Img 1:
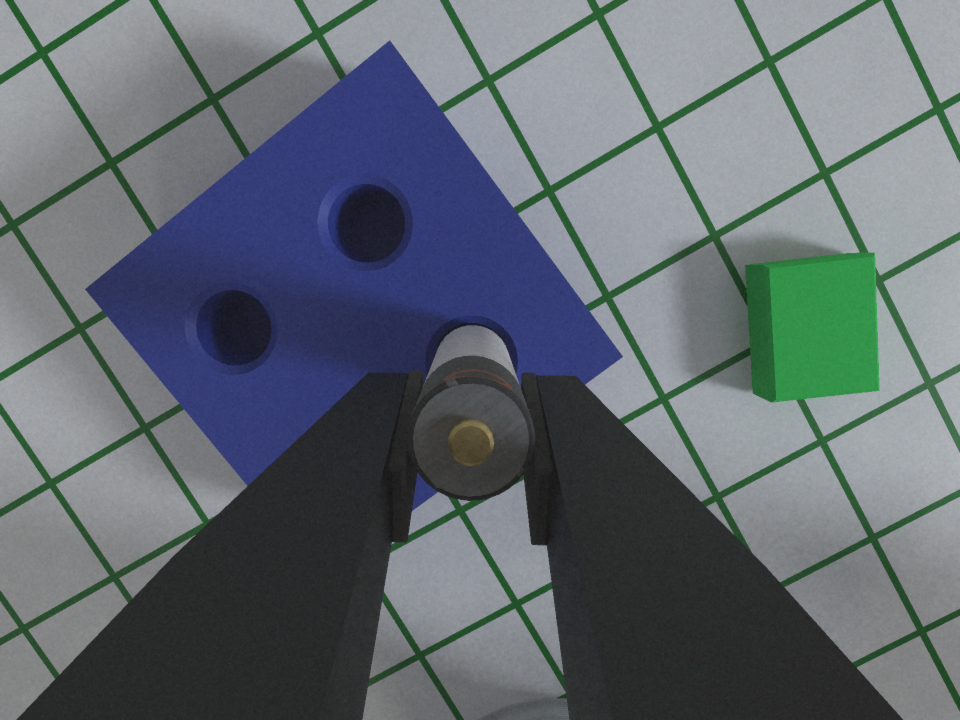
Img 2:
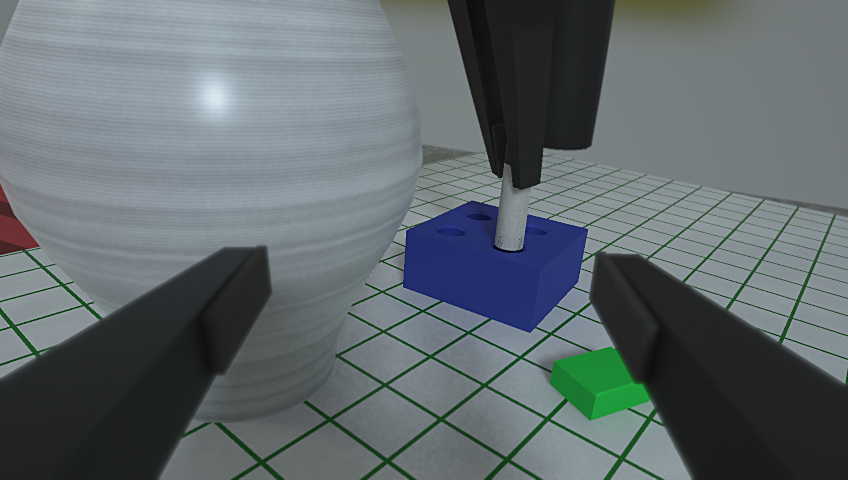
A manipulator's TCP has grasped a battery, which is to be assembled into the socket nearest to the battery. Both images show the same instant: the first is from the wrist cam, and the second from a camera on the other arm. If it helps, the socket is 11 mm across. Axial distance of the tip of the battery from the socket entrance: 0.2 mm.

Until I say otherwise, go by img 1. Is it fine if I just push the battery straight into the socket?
Yes. It's lined up and straight, so slide it straight in.
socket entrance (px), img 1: (471, 361)
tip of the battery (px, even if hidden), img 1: (472, 361)
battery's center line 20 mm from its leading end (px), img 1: (471, 387)
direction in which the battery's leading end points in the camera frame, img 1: [0.02, -0.14, 0.99]
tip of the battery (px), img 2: (508, 245)
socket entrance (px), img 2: (508, 246)
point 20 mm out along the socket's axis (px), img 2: (515, 194)
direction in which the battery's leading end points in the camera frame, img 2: [-0.06, 0.93, 0.37]
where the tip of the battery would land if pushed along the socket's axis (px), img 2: (508, 246)
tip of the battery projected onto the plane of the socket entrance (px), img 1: (472, 361)

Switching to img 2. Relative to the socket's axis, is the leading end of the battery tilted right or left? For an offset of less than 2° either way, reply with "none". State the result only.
none

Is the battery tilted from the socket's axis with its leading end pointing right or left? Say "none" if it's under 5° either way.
none
